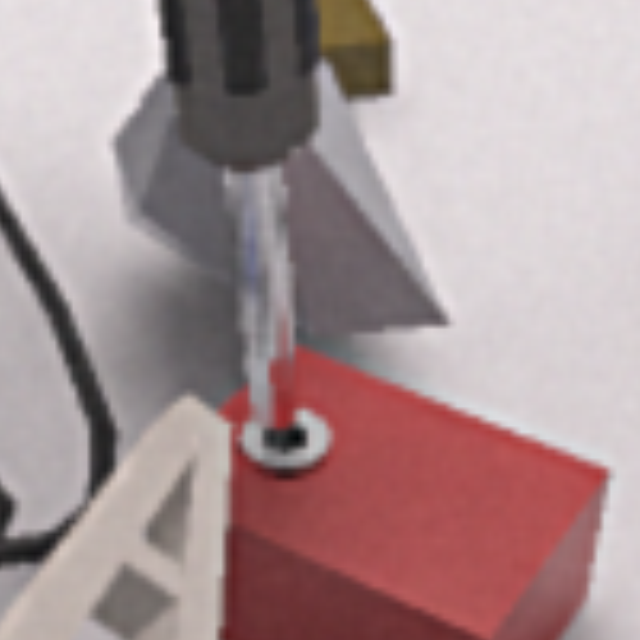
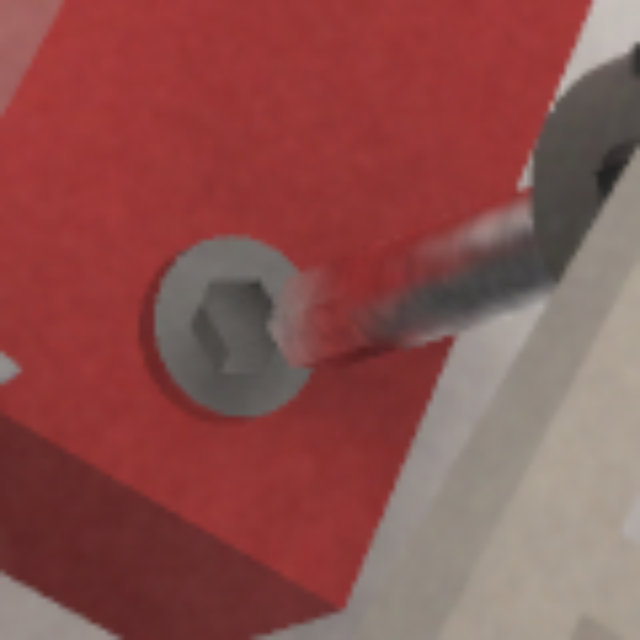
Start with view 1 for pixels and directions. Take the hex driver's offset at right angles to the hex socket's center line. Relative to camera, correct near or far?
Far
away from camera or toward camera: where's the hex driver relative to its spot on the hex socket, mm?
toward camera, 1.8 mm
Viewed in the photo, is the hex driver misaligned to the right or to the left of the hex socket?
Left
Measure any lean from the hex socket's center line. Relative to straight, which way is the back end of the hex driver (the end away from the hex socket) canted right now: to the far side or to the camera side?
Far side
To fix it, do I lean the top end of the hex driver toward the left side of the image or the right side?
Right side
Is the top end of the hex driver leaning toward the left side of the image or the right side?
Left side
